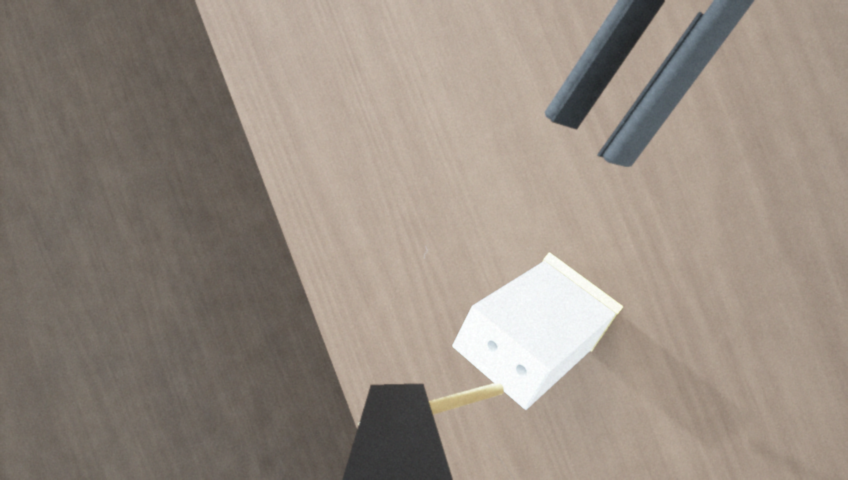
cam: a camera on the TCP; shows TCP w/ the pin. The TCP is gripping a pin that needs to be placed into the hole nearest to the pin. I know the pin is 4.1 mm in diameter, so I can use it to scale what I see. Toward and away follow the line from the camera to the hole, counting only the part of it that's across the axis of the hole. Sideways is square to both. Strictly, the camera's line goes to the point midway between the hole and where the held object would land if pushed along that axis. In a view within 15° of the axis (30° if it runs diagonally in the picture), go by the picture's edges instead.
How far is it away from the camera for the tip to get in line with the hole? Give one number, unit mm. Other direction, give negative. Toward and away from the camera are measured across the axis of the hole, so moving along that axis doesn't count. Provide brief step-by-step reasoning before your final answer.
Tip at (499, 388), hole at (521, 370)
Gap along the axis ≈ 14.8 mm
Pushed straight in, it lands at (521, 370)
Its miss has a component of 0.1 px nearer to the camera
Scale that way ≈ 2.07 px/mm
Offset = 0.1 / 2.07 = 0.0 mm
Final answer: 0.0
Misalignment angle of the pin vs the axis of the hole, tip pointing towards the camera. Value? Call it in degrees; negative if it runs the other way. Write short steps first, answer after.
Tip at (499, 388)
30 mm back along its center line: (448, 402)
If it were straight, that would be at (447, 431)
The difference has a component of 14.9 px nearer to the camera
At about 2.14 px/mm, that's 14.9 / 2.14 = 7.0 mm
Its tail end leans asin(7.0 / 30) = 13° that way, so its tip points further from the camera
Final answer: -13
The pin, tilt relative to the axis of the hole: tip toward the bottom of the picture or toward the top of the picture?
Down
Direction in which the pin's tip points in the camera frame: [0.61, 0.04, 0.79]
